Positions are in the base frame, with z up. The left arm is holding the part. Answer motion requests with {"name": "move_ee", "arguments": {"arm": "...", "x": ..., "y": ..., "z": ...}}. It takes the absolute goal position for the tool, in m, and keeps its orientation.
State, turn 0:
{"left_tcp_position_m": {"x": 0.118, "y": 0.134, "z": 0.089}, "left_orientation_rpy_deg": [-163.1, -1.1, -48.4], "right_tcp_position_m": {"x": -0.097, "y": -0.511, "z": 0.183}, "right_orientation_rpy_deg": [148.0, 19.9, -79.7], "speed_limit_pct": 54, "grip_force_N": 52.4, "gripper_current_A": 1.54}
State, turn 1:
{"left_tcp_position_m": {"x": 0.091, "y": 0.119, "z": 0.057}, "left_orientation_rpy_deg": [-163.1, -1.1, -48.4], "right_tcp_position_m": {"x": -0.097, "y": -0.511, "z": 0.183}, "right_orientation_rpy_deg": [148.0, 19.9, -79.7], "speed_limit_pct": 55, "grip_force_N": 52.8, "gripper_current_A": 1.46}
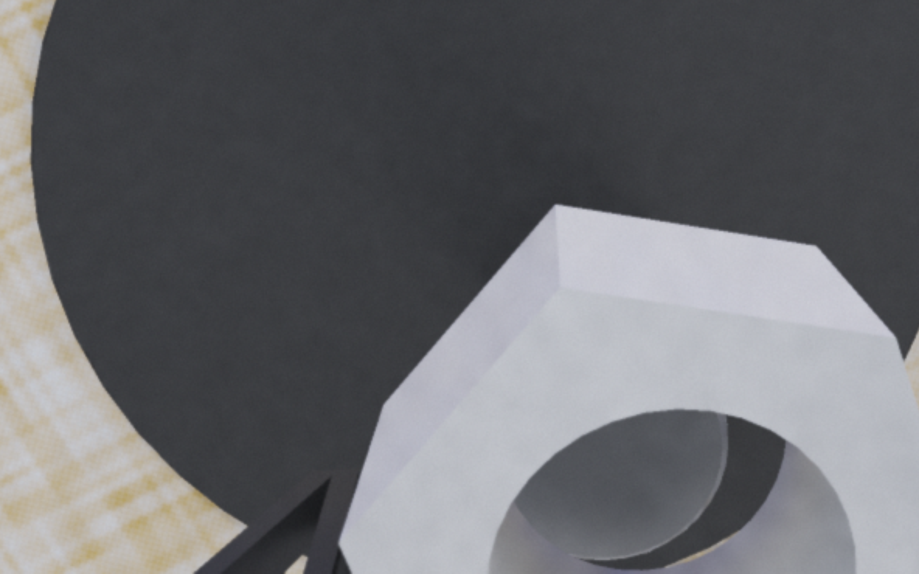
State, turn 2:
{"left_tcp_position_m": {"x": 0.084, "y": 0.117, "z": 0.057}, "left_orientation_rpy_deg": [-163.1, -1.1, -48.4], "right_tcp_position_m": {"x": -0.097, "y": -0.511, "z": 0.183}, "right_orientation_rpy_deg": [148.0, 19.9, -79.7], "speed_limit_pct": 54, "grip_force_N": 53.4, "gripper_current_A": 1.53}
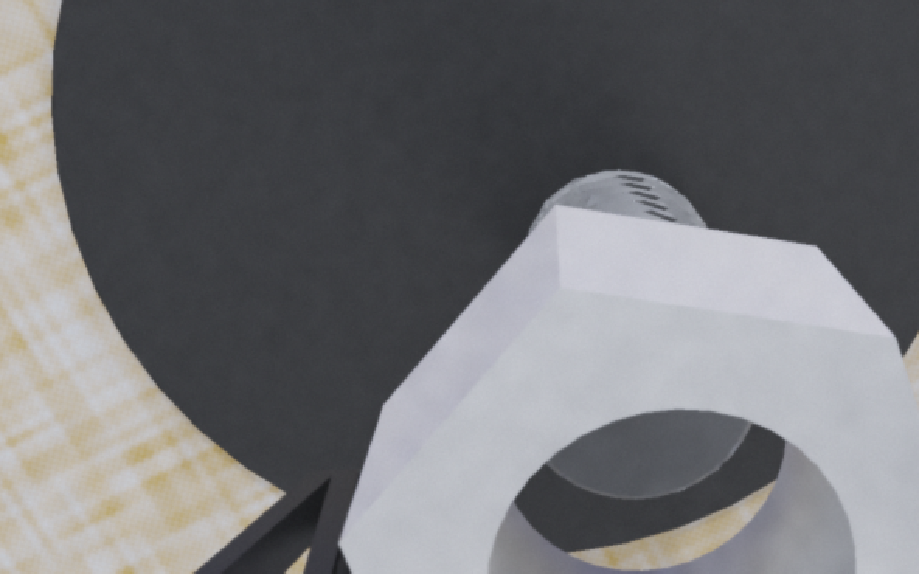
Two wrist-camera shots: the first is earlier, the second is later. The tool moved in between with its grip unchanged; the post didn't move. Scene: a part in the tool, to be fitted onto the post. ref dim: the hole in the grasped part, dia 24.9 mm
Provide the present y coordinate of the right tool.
-0.511
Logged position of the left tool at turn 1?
{"x": 0.091, "y": 0.119, "z": 0.057}
